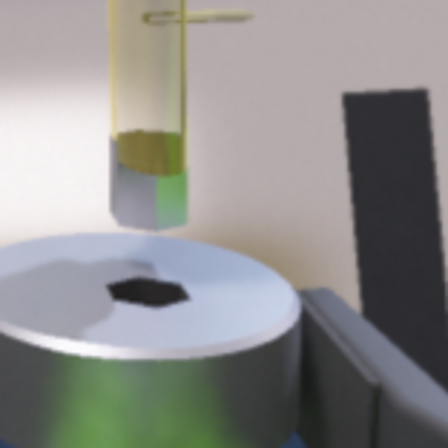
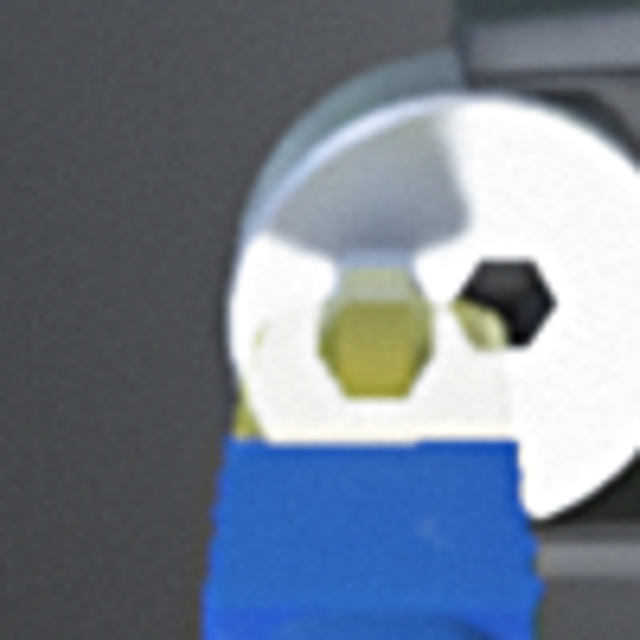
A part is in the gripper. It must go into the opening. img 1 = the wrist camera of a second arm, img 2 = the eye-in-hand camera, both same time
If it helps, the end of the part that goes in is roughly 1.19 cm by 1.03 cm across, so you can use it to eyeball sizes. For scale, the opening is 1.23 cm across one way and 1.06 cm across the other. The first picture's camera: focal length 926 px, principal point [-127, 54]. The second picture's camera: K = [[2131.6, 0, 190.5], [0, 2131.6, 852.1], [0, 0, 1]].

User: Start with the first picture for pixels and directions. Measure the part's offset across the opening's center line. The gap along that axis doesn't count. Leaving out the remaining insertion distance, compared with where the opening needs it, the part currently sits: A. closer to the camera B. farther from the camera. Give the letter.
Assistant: B
